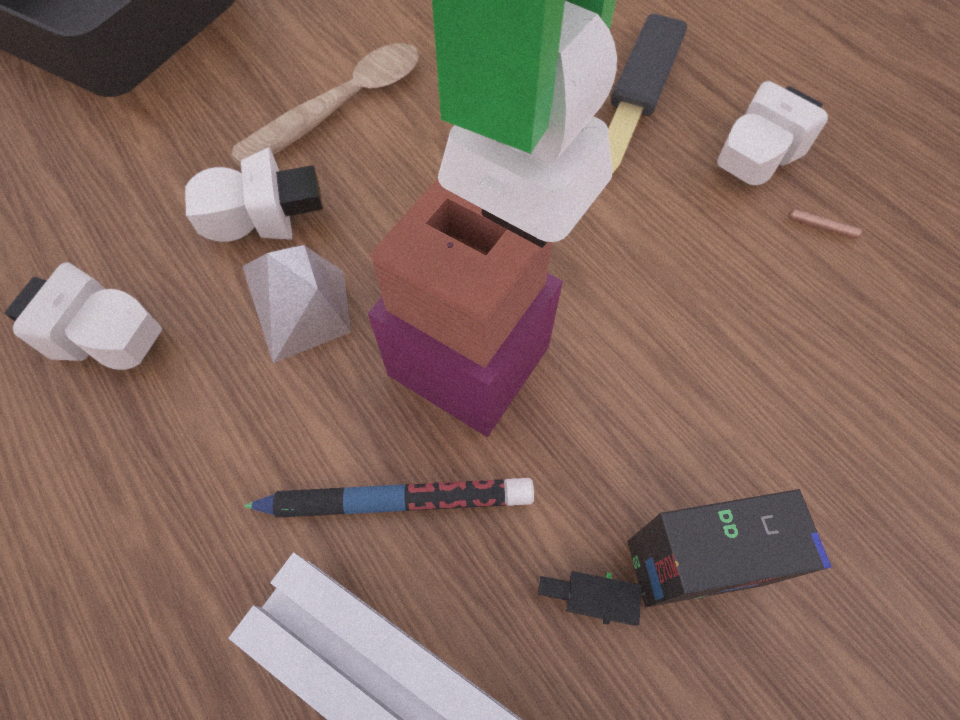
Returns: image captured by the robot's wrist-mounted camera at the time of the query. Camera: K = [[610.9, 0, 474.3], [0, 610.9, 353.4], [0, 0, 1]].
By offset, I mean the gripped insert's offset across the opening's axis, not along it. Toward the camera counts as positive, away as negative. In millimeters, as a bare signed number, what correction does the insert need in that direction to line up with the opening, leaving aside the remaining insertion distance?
-13
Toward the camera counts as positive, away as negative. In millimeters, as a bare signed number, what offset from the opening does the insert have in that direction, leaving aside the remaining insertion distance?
13
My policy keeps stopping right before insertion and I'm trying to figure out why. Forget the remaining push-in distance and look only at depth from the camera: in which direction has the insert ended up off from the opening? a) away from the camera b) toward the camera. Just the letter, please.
b
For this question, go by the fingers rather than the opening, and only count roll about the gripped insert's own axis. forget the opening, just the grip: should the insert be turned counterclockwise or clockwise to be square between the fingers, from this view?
counterclockwise
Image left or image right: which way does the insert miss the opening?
Image right
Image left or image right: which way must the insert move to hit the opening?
Image left
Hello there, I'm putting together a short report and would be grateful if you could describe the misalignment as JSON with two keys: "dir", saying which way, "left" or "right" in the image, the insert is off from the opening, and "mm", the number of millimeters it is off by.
{"dir": "right", "mm": 16}
